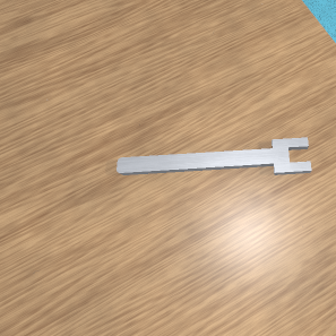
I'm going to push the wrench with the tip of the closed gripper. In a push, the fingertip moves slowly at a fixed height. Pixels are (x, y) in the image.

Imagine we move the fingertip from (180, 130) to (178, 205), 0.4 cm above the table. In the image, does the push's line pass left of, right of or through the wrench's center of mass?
Left of it

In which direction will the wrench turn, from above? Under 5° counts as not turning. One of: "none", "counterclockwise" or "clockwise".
counterclockwise
